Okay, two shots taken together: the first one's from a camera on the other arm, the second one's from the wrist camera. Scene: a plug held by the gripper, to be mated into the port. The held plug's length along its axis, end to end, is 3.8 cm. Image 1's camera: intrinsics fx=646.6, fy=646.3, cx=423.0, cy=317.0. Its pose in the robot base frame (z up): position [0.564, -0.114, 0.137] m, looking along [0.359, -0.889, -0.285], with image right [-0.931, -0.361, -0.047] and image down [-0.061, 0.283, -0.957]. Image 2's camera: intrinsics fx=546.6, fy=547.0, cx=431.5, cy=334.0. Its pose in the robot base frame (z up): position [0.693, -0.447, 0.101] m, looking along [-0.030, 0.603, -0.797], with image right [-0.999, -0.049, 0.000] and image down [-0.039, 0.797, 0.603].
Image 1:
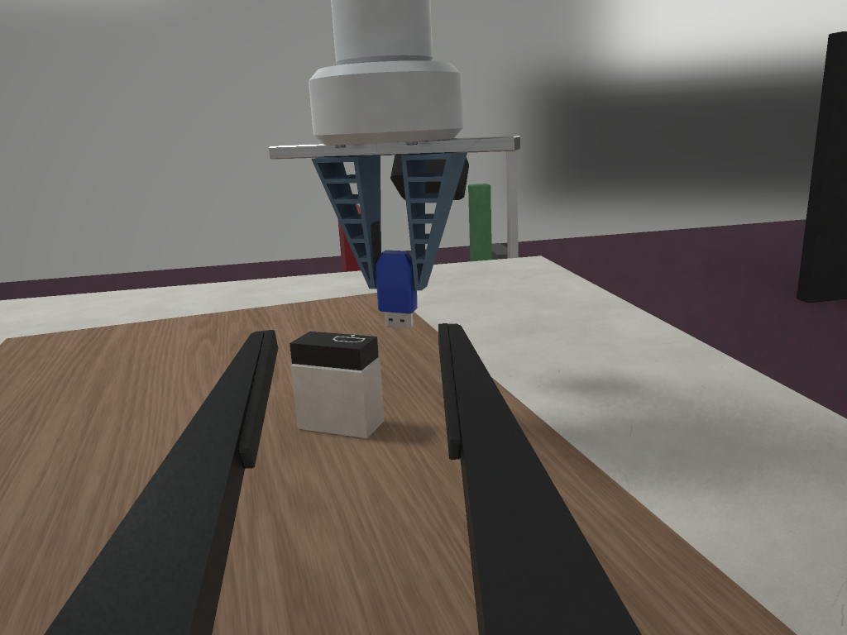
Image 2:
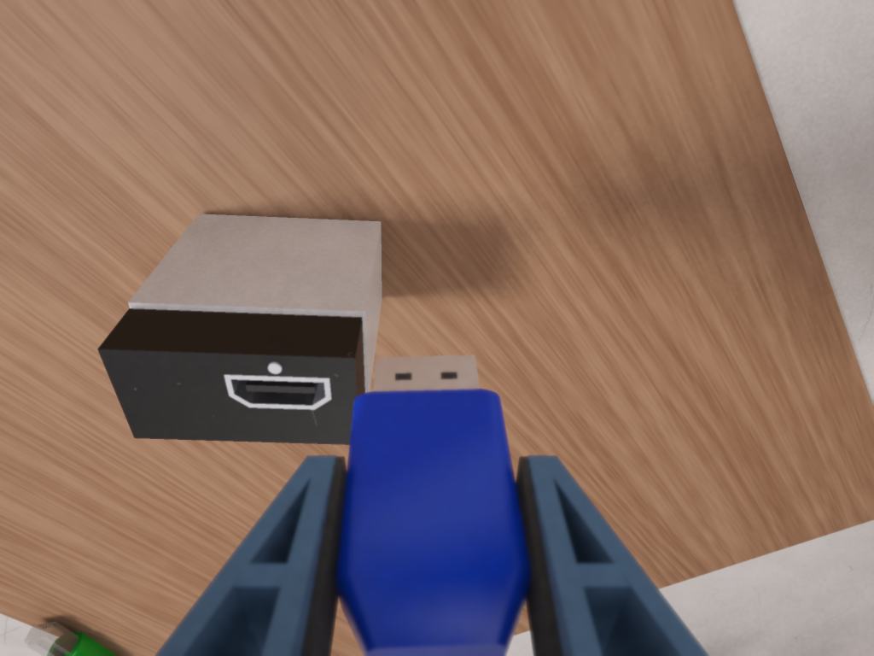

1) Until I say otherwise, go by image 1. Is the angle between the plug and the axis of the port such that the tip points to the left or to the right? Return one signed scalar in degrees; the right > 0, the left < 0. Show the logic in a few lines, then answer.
Tip at (398, 326)
30 mm back along its center line: (396, 268)
If it were straight, that would be at (395, 268)
The difference has a component of 0.8 px to the right
At about 2.05 px/mm, that's 0.8 / 2.05 = 0.4 mm
Its tail end leans asin(0.4 / 30) = 1° that way, so its tip points to the left
So: -1

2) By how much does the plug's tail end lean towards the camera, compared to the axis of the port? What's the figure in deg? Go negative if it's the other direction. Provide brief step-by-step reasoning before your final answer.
If it were straight, the plug would be seen about 73° from end-on
It's seen about 69° from end-on
Its tail end leans 73 - 69 = 4° nearer to the camera, so its tip points further from the camera
So: 4

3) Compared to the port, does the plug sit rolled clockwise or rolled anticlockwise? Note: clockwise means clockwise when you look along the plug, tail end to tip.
Anticlockwise
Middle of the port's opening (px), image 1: (348, 339)
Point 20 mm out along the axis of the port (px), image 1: (344, 301)
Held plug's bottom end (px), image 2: (425, 366)
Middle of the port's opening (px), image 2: (279, 392)
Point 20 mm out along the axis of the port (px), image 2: (246, 496)
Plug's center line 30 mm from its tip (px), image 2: (433, 569)
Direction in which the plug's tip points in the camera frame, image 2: [-0.04, -0.64, 0.77]
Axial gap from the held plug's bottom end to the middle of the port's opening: 5.0 mm
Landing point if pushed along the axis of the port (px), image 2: (425, 345)
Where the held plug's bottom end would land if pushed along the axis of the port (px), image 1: (399, 336)

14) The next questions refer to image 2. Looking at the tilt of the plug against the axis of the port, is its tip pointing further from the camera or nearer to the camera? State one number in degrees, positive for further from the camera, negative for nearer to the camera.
-2

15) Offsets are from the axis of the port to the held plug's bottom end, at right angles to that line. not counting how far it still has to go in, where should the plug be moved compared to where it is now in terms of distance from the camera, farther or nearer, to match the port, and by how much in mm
farther, 14.8 mm

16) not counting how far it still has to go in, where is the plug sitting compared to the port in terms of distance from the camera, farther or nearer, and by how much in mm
nearer, 14.8 mm
